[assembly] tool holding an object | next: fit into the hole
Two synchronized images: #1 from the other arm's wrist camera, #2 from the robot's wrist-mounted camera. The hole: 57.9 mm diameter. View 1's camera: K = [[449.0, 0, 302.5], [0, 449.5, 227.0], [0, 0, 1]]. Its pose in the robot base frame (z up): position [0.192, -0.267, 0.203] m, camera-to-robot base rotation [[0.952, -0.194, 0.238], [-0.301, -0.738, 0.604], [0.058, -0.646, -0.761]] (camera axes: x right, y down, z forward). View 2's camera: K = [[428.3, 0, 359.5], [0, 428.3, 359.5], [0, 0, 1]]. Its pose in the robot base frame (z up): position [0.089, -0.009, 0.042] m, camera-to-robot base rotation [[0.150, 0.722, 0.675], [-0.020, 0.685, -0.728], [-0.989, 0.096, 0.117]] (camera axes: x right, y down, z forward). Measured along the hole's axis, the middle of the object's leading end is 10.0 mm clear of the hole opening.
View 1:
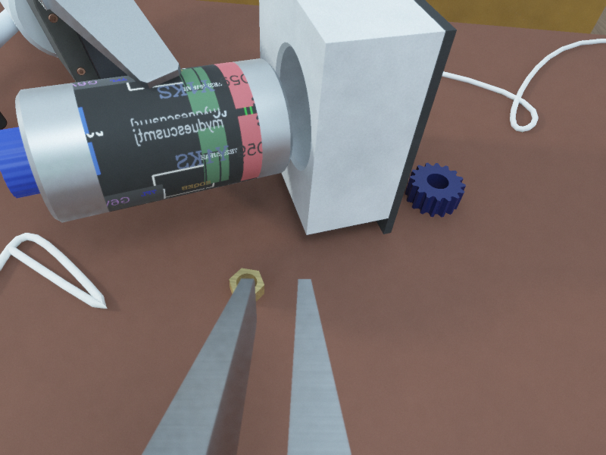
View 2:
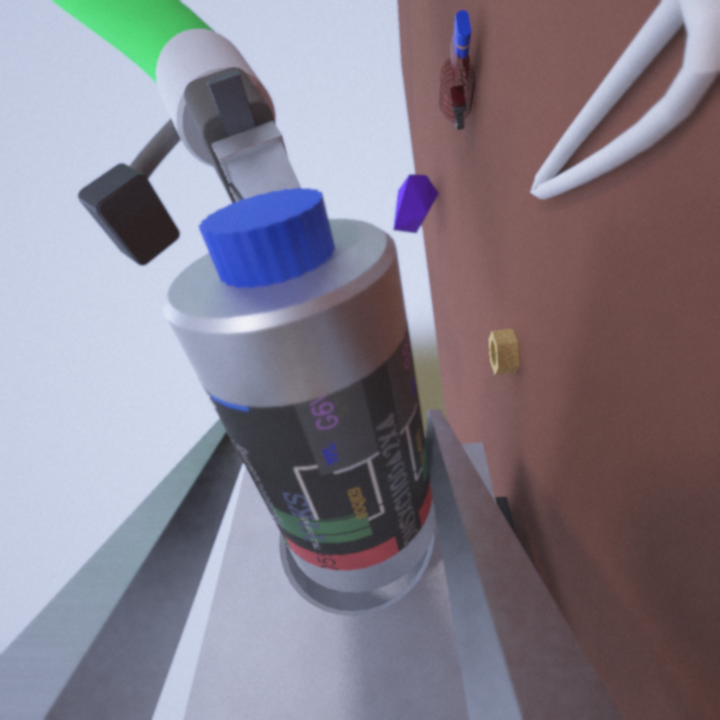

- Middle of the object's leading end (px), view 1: (271, 117)
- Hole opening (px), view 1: (291, 109)
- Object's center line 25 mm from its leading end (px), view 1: (223, 126)
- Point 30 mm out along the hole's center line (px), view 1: (232, 117)
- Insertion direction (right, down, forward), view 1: [0.95, -0.19, 0.24]
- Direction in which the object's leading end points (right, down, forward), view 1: [0.91, -0.25, 0.34]
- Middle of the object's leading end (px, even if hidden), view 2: (361, 518)
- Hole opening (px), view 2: (355, 528)
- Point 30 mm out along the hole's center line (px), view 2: (341, 489)
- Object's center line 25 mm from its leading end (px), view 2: (348, 476)
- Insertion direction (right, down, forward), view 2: [0.15, 0.72, 0.68]
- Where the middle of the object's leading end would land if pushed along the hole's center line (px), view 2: (365, 530)
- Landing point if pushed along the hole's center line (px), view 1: (290, 114)

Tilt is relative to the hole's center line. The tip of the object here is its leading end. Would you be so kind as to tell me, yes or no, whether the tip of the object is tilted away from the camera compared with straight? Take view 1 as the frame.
Yes

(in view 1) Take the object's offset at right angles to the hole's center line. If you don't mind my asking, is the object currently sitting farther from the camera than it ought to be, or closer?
farther

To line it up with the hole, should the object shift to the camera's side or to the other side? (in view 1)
the camera's side

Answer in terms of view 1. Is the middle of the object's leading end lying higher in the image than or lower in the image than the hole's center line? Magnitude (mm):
Lower, 2.7 mm

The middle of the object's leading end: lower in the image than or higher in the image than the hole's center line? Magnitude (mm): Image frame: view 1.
Lower, 2.7 mm

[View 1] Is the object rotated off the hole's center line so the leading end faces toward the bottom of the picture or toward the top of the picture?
Up

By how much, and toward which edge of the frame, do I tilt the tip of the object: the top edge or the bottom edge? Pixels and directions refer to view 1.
2° toward the bottom edge

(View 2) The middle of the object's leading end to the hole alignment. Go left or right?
Left
